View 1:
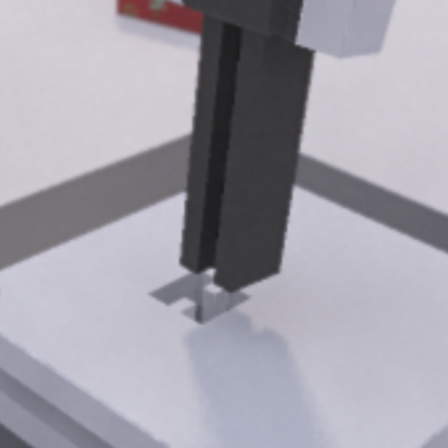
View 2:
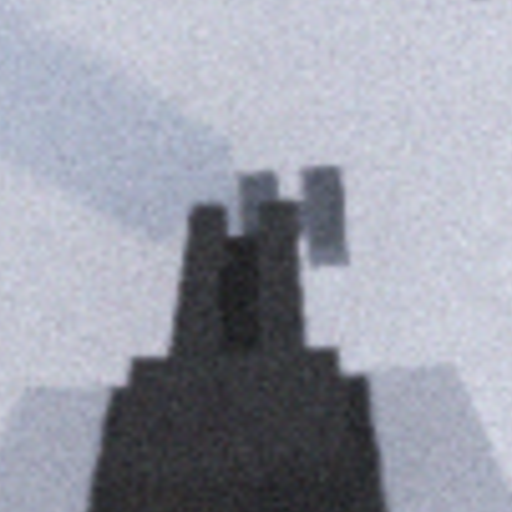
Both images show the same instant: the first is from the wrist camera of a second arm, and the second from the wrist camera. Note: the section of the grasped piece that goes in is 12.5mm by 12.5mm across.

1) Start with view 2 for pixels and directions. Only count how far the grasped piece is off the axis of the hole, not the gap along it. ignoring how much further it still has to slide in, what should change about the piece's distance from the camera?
make it closer
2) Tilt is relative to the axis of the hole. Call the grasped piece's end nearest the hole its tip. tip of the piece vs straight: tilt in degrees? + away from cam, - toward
-4°
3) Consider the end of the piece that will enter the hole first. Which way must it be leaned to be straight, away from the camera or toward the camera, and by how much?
Away from the camera, 4°
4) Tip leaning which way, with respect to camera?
Toward the camera.
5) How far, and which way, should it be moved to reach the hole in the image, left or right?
5.7 mm right
